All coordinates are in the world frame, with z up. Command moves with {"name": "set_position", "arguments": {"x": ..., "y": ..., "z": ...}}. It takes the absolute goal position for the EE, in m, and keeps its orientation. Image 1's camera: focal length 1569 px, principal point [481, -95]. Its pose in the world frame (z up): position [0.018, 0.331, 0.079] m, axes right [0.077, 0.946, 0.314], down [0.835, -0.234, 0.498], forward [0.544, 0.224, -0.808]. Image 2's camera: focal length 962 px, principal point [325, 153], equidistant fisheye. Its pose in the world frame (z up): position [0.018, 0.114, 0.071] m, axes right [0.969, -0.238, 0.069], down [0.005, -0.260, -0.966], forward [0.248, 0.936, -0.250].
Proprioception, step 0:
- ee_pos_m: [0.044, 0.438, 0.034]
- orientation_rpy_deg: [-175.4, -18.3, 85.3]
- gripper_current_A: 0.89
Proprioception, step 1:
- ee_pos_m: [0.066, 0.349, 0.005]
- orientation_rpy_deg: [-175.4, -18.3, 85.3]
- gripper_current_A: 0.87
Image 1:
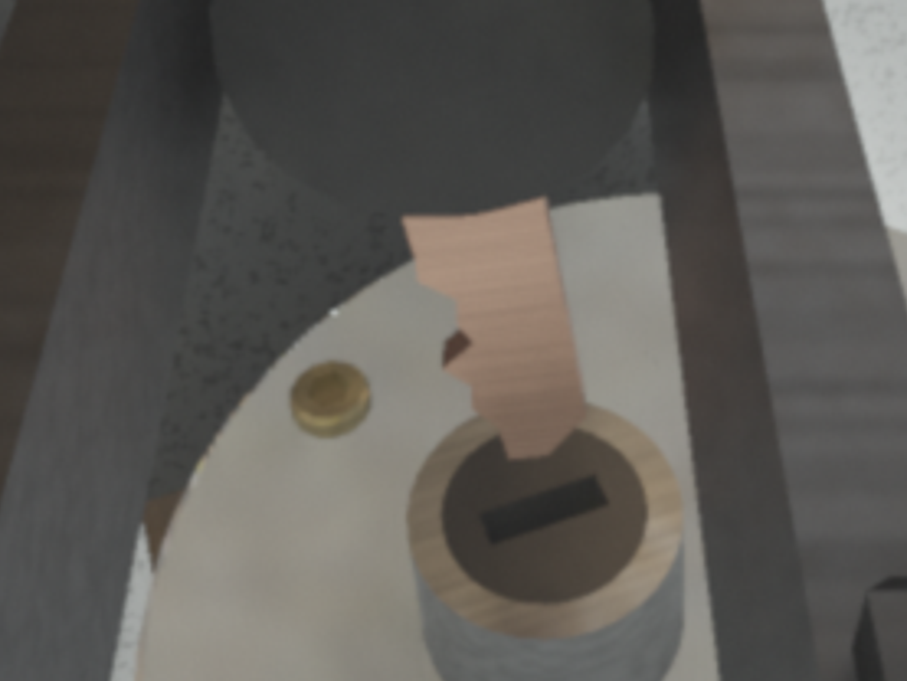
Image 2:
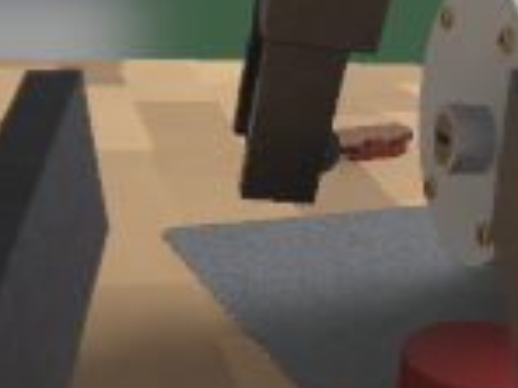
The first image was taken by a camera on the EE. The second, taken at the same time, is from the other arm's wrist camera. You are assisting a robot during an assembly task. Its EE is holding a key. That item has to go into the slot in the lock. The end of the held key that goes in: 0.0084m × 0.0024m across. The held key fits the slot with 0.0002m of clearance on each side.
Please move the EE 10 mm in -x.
{"name": "set_position", "arguments": {"x": 0.056, "y": 0.349, "z": 0.005}}
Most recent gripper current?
0.87 A
